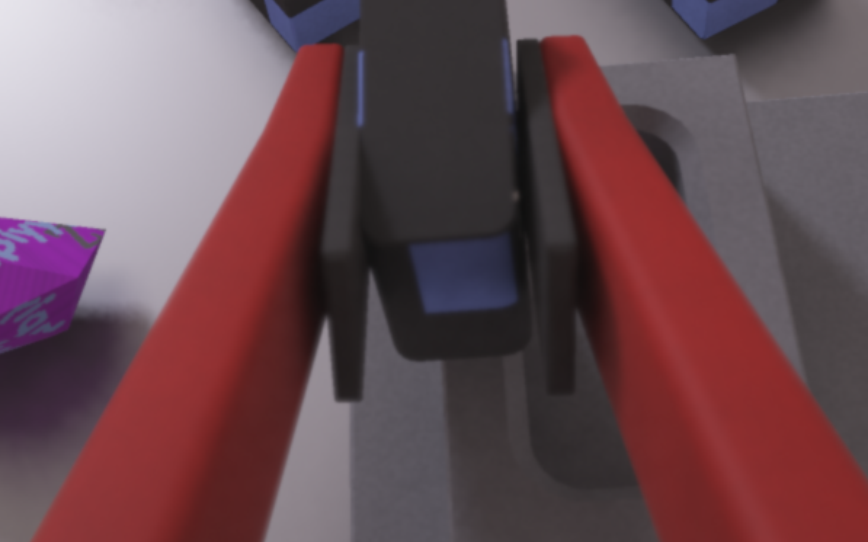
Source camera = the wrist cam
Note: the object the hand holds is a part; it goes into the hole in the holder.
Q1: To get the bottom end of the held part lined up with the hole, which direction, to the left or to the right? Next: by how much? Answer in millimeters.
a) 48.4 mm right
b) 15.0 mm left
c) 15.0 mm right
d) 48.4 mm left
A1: c
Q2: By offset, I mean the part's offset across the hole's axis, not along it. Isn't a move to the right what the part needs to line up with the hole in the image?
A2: Yes
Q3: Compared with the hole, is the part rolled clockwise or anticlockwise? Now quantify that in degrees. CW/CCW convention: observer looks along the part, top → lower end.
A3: Clockwise, 1 degree
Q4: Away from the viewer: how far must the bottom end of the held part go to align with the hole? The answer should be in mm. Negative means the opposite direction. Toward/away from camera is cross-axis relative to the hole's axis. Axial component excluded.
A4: -6.4
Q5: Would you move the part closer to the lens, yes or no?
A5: Yes
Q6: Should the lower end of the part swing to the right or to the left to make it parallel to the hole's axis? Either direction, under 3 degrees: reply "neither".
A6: neither
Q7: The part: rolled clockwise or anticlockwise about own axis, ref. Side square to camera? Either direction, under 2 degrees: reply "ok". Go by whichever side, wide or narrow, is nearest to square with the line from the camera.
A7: Clockwise
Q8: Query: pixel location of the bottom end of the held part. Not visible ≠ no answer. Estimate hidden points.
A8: (457, 198)
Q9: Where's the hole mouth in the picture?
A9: (609, 284)
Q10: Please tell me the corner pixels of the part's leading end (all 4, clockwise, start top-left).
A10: (390, 65), (512, 54), (534, 355), (393, 365)
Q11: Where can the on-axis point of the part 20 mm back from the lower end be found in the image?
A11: (435, 79)
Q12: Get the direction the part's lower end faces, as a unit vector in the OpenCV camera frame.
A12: [0.11, 0.57, 0.81]
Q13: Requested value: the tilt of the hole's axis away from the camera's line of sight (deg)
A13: 30 degrees
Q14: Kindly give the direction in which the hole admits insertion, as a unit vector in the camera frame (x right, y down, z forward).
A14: [0.09, 0.59, 0.80]
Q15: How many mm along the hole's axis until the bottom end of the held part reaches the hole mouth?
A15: 7.4 mm
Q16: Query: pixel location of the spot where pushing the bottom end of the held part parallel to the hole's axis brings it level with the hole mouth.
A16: (462, 237)
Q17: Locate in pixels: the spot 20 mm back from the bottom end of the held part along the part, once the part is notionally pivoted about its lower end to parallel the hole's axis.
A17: (441, 75)
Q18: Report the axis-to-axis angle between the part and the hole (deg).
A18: 2 degrees
